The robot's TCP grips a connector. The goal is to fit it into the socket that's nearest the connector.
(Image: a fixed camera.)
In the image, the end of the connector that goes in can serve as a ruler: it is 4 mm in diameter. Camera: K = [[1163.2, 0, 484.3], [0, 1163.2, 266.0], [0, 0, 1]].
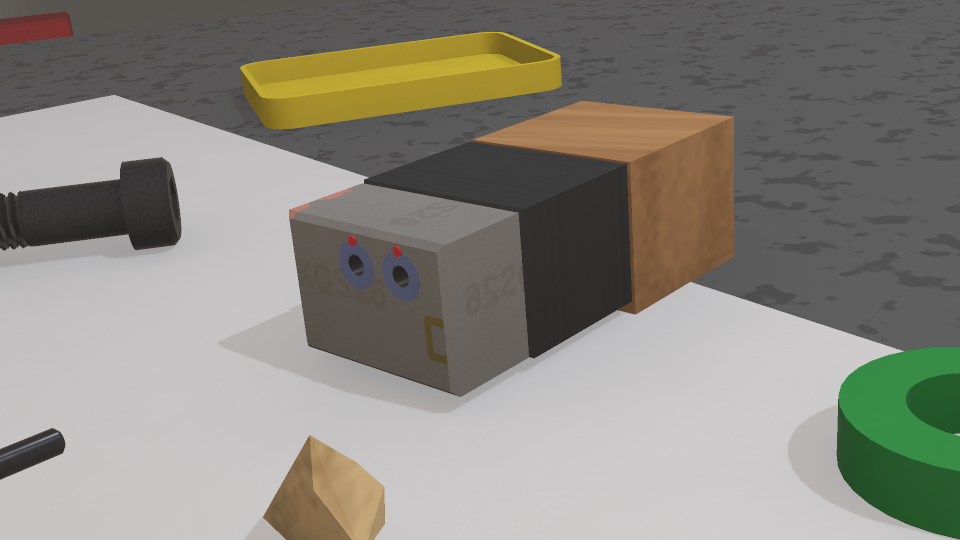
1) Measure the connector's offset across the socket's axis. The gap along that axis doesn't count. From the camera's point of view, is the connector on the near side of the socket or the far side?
The far side.
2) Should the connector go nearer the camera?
Yes
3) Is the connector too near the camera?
No
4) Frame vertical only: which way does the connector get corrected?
Toward the top
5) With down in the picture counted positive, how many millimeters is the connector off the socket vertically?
1 mm
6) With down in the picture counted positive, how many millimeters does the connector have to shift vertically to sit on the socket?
-1 mm
